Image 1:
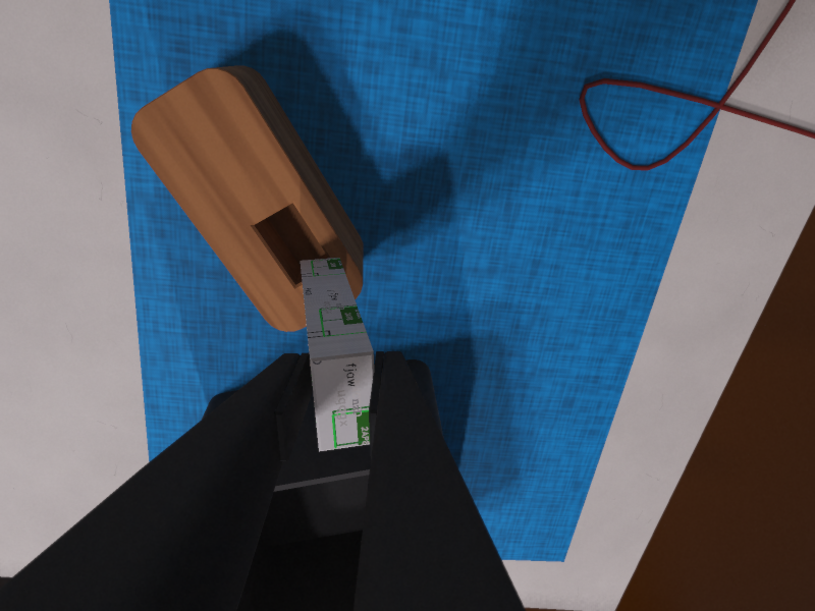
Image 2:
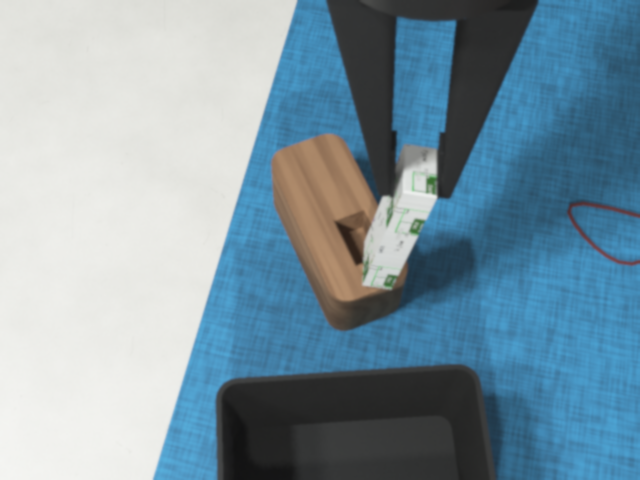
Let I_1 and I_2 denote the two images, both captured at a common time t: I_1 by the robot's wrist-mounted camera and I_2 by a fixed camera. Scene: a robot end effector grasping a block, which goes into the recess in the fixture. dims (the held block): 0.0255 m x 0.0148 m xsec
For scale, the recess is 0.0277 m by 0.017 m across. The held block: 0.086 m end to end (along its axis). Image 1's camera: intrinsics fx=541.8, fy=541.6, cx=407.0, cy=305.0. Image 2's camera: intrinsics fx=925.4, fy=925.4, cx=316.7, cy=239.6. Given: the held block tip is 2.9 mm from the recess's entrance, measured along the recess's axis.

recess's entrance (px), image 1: [294, 246]
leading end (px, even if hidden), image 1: [322, 290]
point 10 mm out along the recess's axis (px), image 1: [290, 255]
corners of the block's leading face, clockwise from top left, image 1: [301, 261], [337, 258], [342, 317], [307, 321]
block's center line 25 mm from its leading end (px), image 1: [327, 313]
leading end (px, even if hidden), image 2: [377, 265]
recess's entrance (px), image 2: [360, 236]
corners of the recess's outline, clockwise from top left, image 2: [334, 220], [364, 209], [386, 252], [356, 264]
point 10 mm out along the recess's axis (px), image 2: [361, 227]
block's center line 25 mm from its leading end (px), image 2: [388, 241]
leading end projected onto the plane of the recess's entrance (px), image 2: [377, 268]
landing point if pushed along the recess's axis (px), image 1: [323, 287]
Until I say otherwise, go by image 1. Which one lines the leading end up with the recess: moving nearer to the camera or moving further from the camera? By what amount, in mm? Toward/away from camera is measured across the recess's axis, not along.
13 mm nearer
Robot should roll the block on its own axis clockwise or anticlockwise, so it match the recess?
anticlockwise
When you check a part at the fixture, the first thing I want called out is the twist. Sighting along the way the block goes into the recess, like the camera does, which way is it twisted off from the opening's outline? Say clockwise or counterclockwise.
clockwise
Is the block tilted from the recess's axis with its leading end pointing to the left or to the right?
left
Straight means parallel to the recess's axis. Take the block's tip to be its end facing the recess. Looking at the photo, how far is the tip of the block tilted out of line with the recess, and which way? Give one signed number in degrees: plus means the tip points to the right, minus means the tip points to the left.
-6.3°
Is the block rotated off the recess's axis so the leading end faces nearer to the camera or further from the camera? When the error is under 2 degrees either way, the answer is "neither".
further
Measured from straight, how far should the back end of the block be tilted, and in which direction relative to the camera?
6.7°, away from the camera
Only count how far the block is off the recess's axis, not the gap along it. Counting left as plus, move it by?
15 mm
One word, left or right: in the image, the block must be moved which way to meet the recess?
left
